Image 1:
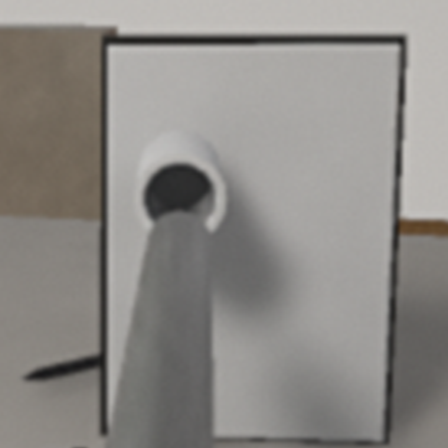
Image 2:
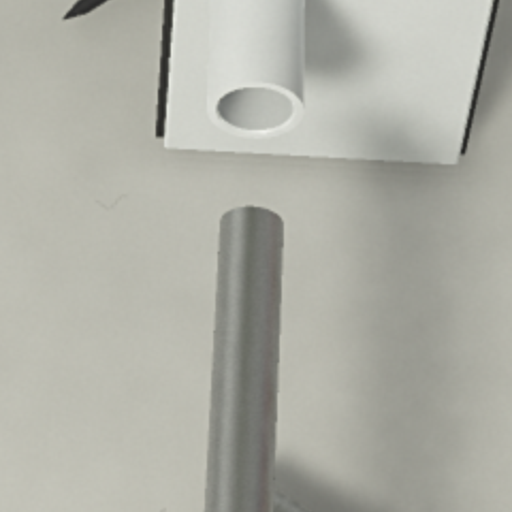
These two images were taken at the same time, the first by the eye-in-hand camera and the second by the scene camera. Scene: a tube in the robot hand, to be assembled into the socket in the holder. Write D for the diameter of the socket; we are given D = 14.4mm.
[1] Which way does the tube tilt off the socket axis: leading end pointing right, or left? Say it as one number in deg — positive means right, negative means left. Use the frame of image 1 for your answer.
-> 1.2

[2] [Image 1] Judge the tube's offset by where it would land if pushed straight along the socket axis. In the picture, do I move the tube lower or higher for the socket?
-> Move it higher in the picture.

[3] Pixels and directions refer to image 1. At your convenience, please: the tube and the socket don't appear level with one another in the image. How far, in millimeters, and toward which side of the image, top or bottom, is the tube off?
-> Toward the bottom, 3.8 mm
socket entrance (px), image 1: (180, 199)
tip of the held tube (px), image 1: (179, 243)
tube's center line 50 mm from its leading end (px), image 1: (172, 318)
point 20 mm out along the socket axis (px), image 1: (180, 219)
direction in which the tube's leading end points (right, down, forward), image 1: [0.13, -0.20, 0.97]
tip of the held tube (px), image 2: (251, 223)
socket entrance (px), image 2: (255, 110)
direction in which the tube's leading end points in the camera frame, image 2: [0.08, -0.77, 0.63]
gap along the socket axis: 2.31 cm
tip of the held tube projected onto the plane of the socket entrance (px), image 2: (253, 121)
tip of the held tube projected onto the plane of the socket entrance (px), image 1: (179, 217)
